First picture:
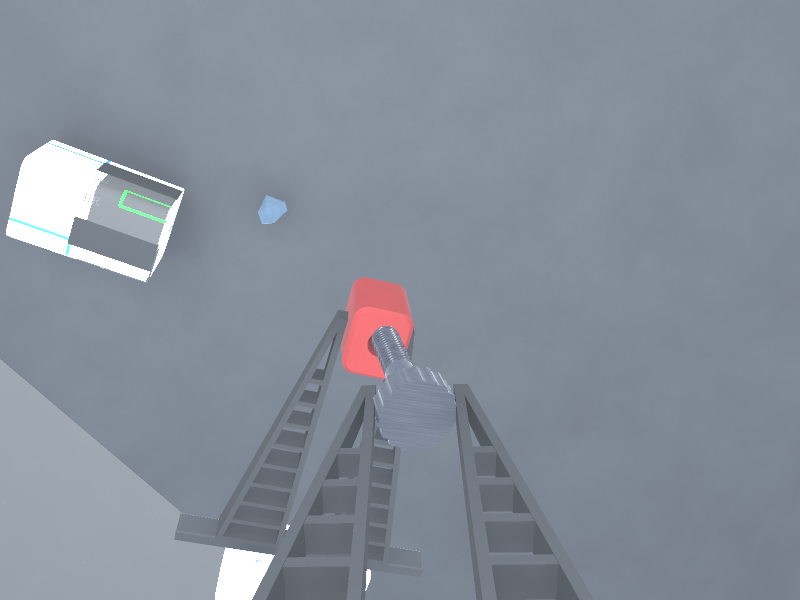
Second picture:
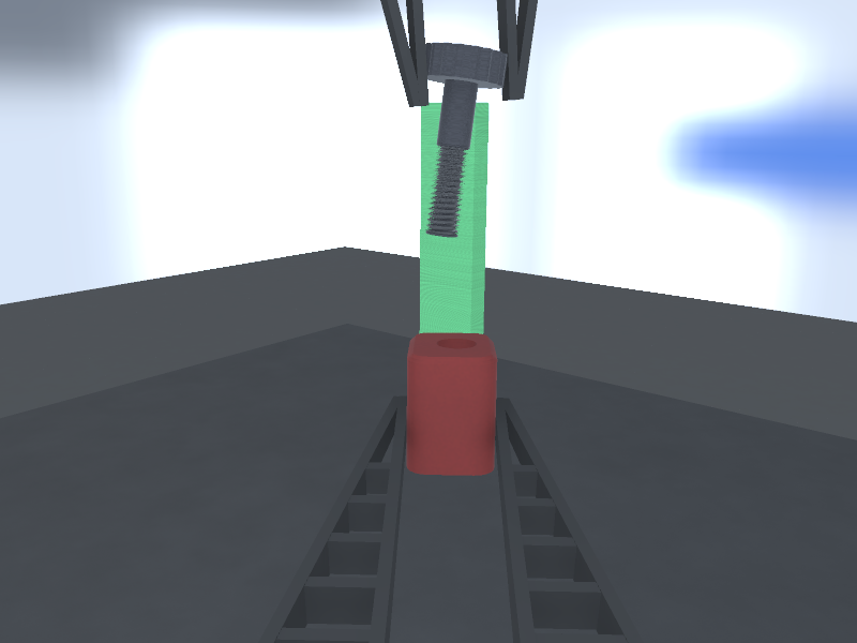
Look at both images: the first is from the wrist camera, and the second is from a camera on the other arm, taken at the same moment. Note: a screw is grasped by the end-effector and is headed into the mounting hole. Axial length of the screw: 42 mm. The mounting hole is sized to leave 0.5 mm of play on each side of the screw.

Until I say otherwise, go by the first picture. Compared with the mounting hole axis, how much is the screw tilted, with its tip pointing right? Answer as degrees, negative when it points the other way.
-6.9
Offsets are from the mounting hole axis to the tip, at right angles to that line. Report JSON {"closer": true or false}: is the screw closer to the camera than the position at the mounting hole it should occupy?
{"closer": true}
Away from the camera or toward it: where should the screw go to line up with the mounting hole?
Away from it
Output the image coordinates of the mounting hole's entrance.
(381, 344)
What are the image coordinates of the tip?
(385, 337)
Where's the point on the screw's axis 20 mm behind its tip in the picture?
(399, 371)
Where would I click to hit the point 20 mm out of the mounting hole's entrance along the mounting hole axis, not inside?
(385, 375)
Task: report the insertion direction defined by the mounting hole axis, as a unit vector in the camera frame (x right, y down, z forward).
[-0.08, -0.39, 0.92]
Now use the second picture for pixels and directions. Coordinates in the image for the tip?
(441, 235)
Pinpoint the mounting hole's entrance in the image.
(456, 343)
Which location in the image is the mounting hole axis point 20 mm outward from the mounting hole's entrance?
(458, 255)
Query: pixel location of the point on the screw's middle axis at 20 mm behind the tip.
(452, 148)
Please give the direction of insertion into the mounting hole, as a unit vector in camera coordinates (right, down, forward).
[-0.01, 0.98, 0.21]
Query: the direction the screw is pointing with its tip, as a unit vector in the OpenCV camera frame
[-0.13, 0.97, 0.18]
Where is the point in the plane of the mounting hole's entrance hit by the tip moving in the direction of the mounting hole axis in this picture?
(440, 329)
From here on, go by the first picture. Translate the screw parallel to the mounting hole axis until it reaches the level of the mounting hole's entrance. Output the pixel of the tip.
(380, 305)
